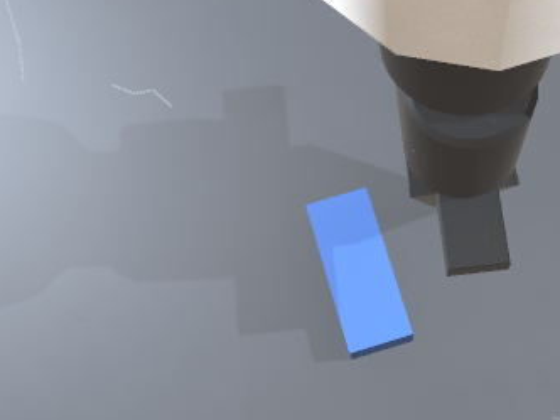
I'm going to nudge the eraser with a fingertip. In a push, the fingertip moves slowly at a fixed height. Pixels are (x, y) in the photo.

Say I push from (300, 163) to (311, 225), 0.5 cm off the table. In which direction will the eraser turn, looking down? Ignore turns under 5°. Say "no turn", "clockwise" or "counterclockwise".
counterclockwise
